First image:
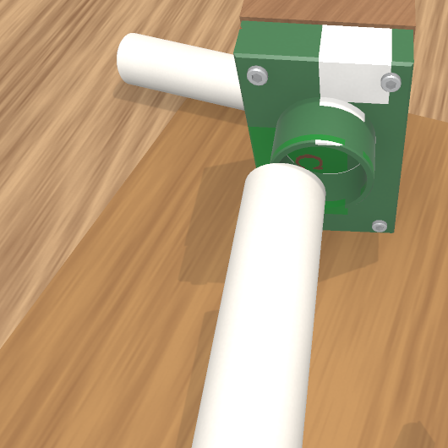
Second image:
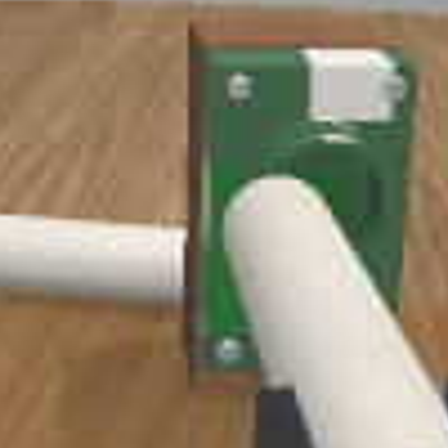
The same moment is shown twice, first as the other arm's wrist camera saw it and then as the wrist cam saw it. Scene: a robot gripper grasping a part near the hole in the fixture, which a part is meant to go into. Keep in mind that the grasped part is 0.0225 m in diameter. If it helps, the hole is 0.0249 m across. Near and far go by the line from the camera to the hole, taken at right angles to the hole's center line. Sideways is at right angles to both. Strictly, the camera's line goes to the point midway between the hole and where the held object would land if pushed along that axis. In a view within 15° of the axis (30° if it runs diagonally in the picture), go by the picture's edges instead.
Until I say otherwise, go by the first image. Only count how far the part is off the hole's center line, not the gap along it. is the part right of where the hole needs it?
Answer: no
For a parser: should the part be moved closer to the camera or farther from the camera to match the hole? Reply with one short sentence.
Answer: It should be moved closer to the camera.
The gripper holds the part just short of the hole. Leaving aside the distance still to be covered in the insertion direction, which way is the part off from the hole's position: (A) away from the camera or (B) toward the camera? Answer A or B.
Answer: A
